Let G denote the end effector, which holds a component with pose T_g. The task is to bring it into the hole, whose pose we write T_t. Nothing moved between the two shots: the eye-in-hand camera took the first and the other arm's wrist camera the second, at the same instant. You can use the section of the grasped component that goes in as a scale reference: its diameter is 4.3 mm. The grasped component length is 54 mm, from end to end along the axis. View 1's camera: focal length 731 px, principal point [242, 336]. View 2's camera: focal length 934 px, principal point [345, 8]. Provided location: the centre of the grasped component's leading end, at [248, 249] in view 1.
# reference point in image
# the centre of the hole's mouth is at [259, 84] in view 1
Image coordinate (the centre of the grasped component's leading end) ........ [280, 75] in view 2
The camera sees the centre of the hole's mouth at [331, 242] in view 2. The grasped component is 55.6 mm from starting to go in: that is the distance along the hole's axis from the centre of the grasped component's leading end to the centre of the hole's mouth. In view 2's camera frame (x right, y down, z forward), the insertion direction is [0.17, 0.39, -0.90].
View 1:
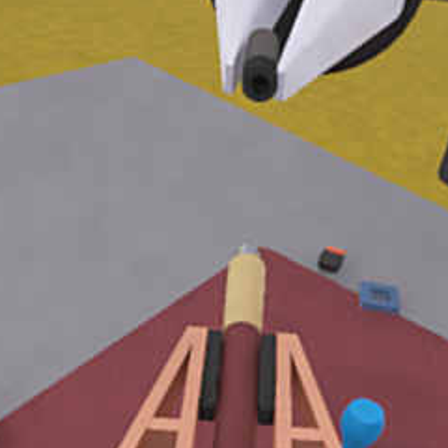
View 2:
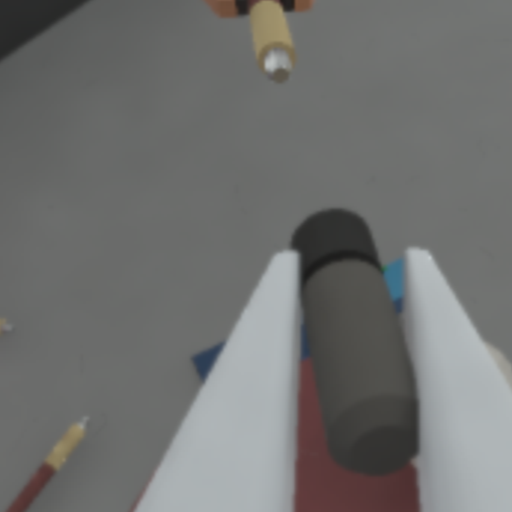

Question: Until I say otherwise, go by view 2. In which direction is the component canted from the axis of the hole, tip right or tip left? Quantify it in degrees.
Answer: 0 deg
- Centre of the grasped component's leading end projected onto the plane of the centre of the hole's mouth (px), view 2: [333, 305]
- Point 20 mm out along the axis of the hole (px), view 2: [306, 144]
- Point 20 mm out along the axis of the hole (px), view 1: [256, 122]
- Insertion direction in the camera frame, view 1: [0.05, -0.67, 0.74]
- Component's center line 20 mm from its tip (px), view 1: [243, 317]
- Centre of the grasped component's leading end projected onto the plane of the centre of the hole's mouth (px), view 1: [257, 118]
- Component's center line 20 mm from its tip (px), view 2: [268, 25]
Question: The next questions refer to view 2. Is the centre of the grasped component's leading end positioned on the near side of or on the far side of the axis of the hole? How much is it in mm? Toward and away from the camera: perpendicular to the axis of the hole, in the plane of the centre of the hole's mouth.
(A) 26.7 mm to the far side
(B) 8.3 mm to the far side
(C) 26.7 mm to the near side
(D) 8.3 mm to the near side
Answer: B
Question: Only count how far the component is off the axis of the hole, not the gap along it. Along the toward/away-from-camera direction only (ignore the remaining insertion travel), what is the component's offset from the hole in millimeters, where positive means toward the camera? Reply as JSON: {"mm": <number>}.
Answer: {"mm": -8.3}
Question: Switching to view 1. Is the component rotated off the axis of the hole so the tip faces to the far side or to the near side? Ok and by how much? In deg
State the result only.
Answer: 0 deg
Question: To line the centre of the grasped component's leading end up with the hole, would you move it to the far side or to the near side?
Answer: Near side
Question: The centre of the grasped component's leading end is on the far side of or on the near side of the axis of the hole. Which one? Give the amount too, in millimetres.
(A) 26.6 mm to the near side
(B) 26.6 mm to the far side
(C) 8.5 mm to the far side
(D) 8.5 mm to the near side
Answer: C
